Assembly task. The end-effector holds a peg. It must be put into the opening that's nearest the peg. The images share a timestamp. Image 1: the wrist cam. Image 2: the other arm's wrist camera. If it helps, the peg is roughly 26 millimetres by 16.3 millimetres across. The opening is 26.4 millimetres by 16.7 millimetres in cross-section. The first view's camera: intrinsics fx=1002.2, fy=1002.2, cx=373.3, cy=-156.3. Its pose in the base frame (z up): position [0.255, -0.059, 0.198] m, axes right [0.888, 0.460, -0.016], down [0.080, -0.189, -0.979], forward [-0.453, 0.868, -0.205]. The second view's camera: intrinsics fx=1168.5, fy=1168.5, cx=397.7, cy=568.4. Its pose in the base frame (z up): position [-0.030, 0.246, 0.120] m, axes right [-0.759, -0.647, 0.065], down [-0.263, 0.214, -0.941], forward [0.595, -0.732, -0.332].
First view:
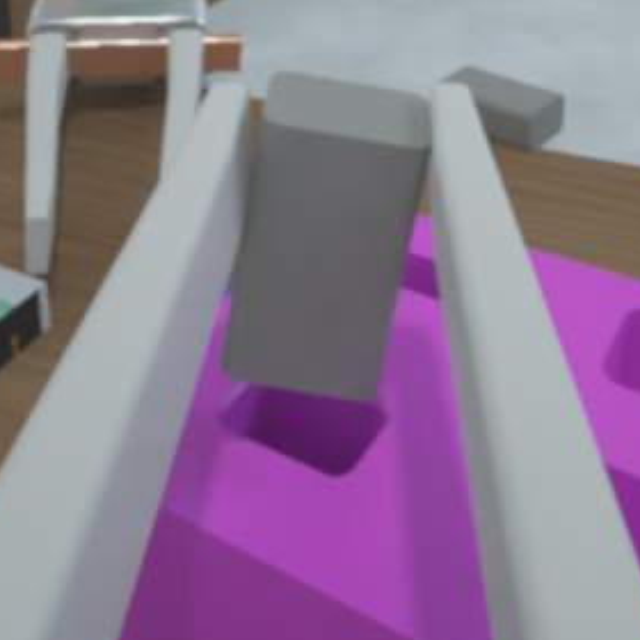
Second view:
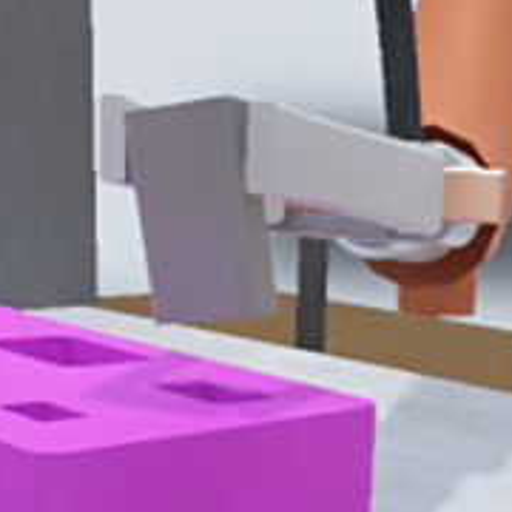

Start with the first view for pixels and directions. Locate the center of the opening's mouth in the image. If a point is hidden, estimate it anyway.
(303, 412)

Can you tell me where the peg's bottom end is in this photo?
(301, 352)

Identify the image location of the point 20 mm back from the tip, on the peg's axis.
(321, 250)

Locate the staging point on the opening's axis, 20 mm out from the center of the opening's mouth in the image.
(299, 311)

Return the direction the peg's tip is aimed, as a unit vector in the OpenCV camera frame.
[-0.18, 0.95, 0.26]

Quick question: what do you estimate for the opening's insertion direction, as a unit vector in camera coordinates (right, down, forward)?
[0.02, 0.98, 0.20]

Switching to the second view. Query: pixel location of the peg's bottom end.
(217, 319)

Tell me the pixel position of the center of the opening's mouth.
(212, 390)

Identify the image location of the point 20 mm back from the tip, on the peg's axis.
(204, 229)

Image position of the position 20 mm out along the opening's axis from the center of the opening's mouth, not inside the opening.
(213, 302)

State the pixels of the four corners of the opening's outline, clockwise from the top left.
(147, 384), (204, 377), (277, 397), (220, 404)

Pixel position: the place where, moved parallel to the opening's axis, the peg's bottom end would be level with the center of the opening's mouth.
(217, 387)

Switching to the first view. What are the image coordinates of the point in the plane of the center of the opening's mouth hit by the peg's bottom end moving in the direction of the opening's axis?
(304, 433)

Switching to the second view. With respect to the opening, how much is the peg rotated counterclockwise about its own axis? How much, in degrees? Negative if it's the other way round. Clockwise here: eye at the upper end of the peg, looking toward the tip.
28

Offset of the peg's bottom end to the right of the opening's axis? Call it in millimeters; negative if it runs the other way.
1.1

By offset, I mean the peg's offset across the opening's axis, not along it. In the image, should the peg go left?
Yes

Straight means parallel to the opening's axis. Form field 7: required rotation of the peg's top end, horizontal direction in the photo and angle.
Right, 9°

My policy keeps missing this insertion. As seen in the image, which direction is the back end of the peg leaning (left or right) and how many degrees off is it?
Left, 9 degrees

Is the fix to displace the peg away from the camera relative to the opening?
No

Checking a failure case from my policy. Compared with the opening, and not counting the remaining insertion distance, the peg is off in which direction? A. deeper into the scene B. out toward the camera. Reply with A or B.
A

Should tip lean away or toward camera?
away

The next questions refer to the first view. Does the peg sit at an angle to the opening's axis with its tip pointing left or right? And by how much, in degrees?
11 deg left

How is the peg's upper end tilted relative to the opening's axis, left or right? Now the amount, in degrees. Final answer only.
11 deg right

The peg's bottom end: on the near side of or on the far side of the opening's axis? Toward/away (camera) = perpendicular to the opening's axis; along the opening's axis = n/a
near side

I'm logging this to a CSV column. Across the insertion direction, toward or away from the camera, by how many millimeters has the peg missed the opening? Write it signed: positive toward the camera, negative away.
4.6
